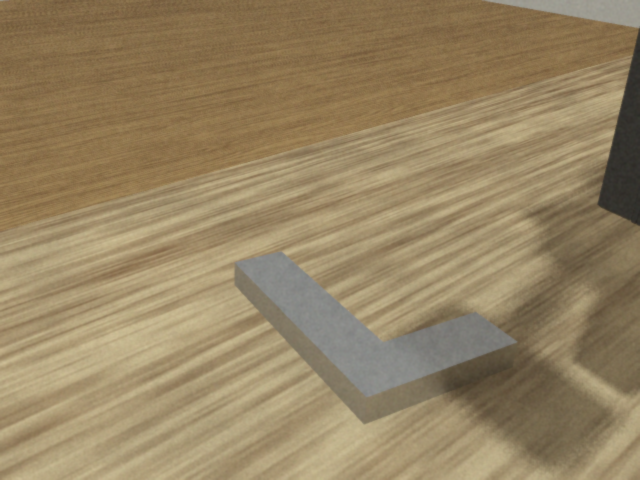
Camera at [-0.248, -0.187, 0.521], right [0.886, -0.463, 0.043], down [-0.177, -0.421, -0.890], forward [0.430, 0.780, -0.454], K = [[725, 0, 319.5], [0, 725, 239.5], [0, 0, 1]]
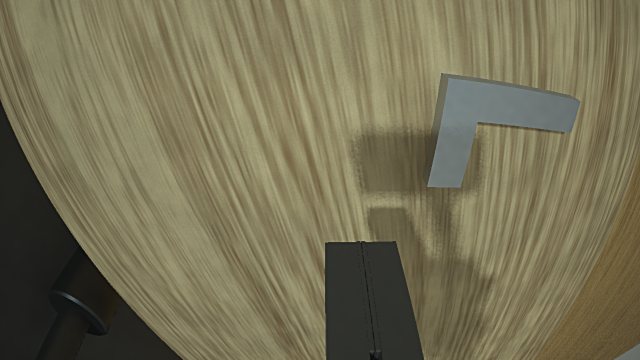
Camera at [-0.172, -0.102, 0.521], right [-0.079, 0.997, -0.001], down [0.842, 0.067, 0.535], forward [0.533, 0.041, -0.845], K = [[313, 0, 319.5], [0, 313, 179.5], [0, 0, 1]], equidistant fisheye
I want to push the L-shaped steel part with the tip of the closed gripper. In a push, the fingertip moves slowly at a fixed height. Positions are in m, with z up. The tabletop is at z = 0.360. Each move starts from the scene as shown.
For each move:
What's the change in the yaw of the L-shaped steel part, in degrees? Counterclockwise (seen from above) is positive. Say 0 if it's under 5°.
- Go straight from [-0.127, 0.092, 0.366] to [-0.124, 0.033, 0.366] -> 0
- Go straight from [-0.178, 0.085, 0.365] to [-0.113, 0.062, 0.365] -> -28
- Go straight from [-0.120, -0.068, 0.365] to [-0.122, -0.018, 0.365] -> 0
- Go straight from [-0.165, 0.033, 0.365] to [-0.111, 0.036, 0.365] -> -38
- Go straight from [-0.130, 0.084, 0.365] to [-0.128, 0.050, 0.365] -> 0
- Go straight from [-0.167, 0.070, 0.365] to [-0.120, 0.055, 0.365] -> -29
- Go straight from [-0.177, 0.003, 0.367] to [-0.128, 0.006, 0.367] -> 0
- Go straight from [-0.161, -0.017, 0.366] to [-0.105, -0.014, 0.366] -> 38
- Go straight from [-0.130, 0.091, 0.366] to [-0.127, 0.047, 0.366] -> 0
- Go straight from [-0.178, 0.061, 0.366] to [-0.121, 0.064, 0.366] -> -27
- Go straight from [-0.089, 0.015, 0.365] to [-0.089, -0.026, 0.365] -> -25
